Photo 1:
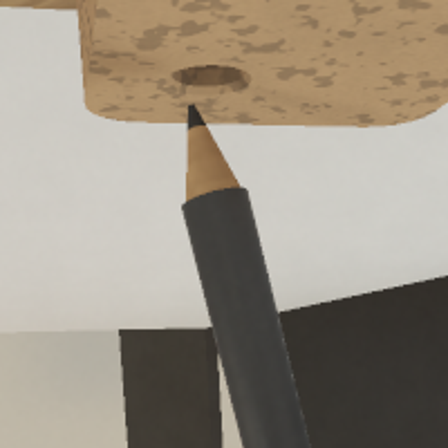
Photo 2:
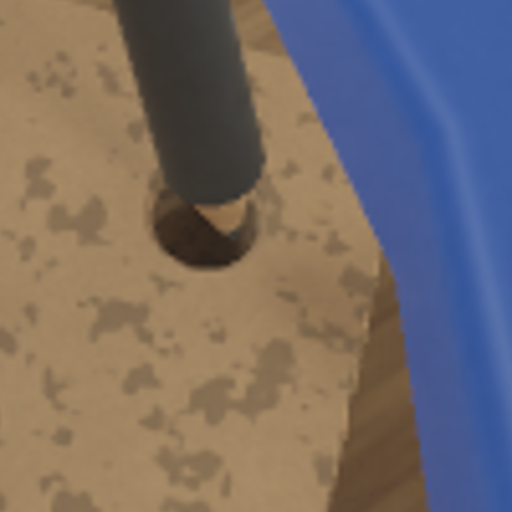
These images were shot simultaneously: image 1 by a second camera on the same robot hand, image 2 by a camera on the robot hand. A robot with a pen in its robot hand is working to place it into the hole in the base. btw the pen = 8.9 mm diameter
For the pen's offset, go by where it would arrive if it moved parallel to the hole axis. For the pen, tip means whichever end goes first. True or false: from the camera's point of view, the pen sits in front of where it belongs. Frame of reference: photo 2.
True
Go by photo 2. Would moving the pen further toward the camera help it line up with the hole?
No
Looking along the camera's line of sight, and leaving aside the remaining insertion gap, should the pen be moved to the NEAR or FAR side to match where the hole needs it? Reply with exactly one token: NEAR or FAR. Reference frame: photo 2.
FAR
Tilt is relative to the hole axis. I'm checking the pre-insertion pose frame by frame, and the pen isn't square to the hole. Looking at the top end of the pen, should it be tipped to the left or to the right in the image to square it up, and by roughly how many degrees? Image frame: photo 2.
To the right, about 11°
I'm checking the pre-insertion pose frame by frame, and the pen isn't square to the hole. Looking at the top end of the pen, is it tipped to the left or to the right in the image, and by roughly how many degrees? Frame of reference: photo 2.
To the left, about 11°
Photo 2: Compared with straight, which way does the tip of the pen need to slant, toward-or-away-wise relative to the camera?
Toward the camera
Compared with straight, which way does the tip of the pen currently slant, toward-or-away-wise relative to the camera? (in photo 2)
Away from the camera
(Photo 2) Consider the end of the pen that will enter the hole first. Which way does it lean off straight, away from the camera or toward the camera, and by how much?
Away from the camera, 2°
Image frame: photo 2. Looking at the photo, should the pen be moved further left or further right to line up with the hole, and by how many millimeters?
Further left, 2.5 mm
